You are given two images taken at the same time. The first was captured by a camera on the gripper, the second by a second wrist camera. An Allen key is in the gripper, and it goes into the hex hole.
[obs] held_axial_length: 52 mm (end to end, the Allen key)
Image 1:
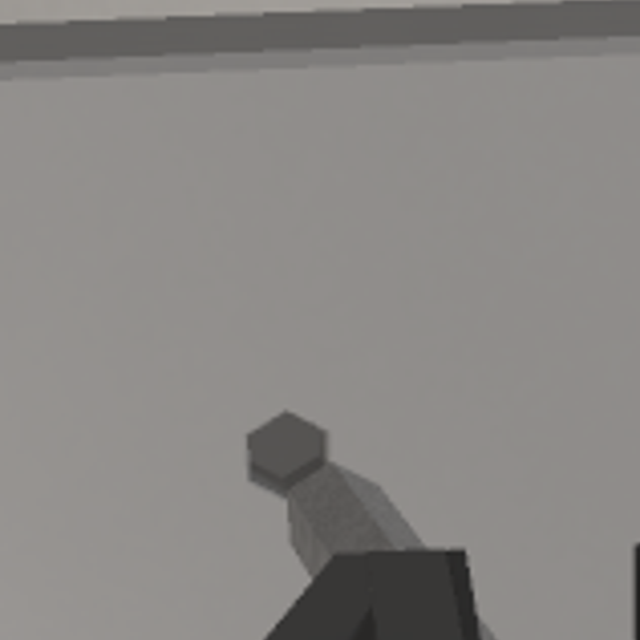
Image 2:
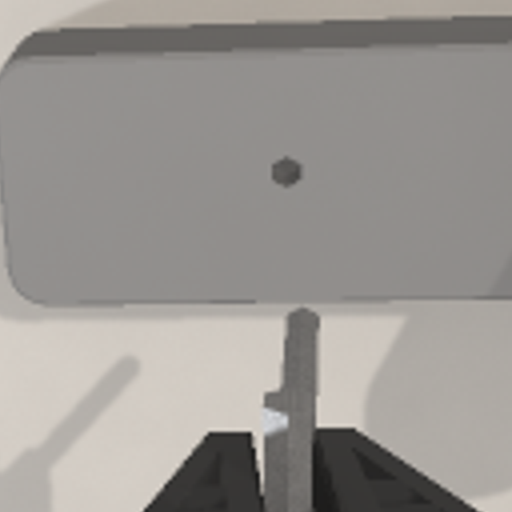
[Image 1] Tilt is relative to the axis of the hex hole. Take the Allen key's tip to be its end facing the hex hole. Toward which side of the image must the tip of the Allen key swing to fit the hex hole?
Right
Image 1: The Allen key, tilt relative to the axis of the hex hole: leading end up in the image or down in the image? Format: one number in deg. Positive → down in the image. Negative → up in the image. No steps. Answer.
1
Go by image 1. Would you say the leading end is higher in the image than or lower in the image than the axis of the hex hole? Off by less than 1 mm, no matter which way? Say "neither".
higher
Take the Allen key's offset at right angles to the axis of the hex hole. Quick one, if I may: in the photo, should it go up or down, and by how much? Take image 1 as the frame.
Down, 6.1 mm
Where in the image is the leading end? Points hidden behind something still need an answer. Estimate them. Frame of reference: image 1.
(332, 511)
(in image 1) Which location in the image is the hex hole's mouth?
(287, 456)
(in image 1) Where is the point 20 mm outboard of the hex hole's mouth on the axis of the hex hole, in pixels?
(315, 555)
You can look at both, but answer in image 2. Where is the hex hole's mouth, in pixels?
(286, 172)
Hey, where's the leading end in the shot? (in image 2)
(303, 322)
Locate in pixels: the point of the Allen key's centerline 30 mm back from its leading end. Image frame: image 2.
(295, 459)
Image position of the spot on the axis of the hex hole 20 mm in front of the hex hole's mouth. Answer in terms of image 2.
(294, 222)
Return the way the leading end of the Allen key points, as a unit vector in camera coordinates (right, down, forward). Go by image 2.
[0.14, -0.41, 0.90]
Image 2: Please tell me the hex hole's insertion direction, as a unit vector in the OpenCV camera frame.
[0.06, -0.40, 0.91]
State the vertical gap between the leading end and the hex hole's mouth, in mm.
36.8 mm
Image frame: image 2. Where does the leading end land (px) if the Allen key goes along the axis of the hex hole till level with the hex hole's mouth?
(288, 213)
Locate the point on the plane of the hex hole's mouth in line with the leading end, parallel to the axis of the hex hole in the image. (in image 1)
(278, 337)
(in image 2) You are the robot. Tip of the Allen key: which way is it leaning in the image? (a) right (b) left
a
